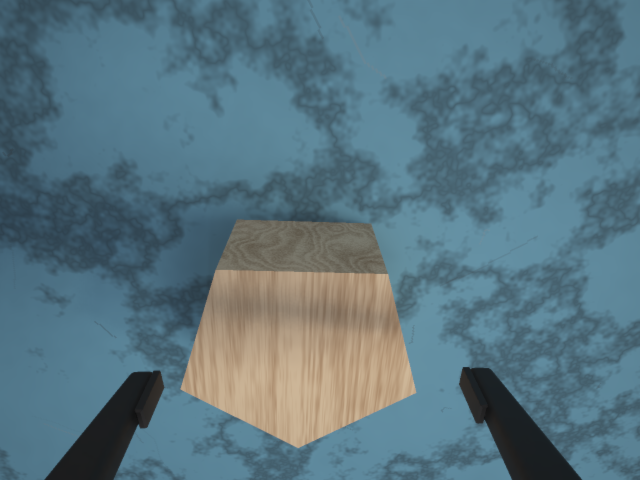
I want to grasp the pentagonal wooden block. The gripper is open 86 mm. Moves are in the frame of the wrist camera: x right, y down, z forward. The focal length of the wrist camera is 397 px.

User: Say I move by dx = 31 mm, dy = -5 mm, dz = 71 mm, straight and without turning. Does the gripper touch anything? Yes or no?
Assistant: Yes

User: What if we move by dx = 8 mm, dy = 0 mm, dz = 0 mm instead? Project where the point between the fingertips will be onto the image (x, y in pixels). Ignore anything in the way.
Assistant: (341, 376)

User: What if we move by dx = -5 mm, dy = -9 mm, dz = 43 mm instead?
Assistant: (301, 317)

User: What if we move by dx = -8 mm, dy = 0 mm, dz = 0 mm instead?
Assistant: (283, 376)
